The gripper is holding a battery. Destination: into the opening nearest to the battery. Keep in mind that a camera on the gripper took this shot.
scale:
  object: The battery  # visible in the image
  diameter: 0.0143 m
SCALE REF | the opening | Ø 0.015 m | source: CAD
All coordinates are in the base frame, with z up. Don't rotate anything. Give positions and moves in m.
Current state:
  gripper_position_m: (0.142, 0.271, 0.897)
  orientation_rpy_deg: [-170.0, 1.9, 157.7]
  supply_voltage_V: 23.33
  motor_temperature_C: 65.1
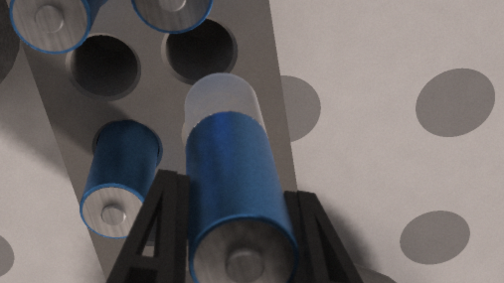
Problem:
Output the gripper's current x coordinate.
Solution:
0.142 m
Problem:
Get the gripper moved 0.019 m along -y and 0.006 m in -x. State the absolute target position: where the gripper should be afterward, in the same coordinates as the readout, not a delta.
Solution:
(0.136, 0.252, 0.897)
